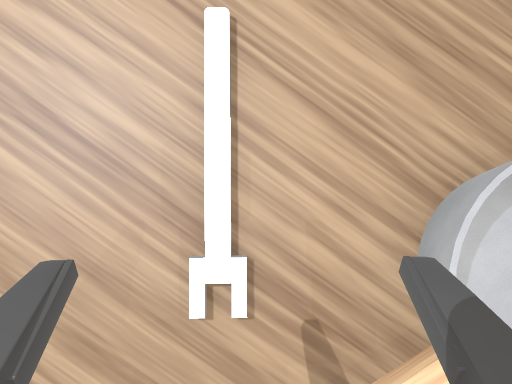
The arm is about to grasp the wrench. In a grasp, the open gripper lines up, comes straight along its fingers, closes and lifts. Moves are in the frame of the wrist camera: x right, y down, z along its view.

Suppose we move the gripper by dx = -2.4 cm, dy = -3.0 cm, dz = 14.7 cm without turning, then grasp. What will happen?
It's held firmly, and lifts cleanly.

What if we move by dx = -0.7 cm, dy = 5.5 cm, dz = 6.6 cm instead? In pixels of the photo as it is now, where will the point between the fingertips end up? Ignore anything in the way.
(230, 373)

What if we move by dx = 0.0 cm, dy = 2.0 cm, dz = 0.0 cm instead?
(240, 351)

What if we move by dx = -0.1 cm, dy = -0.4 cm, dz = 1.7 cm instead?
(238, 238)

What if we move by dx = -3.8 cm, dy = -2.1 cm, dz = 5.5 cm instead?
(142, 181)

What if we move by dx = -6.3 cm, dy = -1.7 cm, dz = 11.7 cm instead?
(127, 192)

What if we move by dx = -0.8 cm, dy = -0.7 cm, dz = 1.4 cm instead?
(210, 228)
